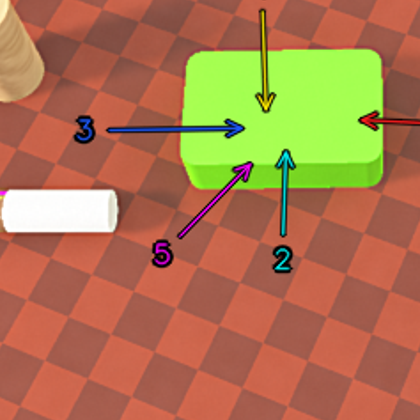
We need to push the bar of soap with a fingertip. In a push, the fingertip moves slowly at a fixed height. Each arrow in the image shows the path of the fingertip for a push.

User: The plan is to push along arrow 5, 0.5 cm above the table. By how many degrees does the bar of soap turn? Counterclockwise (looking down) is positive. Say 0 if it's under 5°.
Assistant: -16
